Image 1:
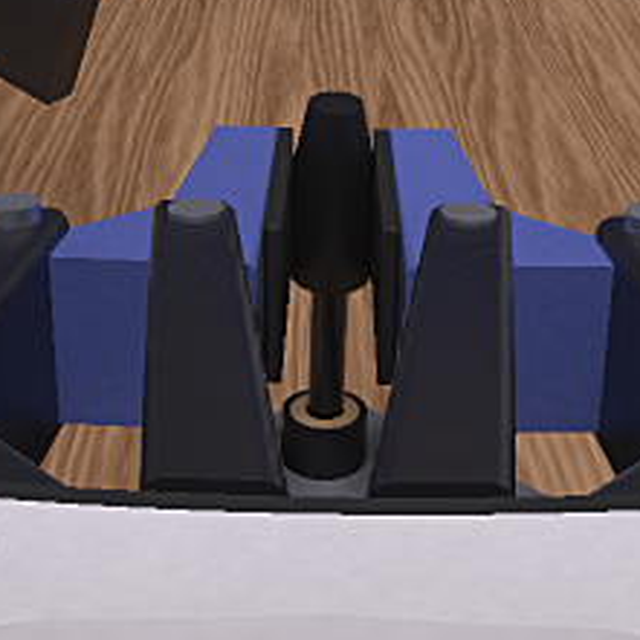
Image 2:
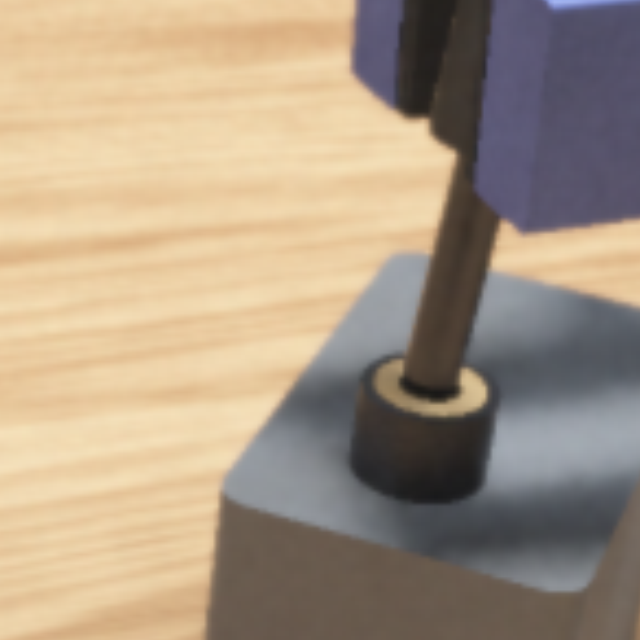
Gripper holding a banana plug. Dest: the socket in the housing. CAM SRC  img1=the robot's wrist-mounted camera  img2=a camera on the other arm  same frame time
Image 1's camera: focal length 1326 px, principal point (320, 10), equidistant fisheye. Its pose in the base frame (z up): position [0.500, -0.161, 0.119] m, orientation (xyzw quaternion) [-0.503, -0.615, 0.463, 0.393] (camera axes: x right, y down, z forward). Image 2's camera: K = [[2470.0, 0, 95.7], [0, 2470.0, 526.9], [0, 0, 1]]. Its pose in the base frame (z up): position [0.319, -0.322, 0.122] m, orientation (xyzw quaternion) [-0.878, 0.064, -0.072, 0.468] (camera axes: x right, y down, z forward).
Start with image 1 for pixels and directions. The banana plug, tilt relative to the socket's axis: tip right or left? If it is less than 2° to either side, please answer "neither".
neither
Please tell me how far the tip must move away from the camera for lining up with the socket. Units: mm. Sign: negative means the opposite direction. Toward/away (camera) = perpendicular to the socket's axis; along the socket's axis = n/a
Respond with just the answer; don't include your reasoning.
-0.1
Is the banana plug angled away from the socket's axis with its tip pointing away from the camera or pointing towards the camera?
Away
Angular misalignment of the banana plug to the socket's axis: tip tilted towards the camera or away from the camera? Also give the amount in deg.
Away, 6°
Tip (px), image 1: (326, 407)
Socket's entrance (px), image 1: (324, 409)
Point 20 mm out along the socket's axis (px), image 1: (328, 251)
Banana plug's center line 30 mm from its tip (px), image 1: (333, 173)
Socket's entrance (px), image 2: (430, 386)
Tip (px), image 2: (429, 382)
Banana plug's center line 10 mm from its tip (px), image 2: (462, 250)
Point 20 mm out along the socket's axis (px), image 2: (474, 117)
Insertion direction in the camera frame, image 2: [-0.07, 0.83, 0.55]
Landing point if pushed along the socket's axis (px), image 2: (428, 386)
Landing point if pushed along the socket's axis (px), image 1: (325, 409)
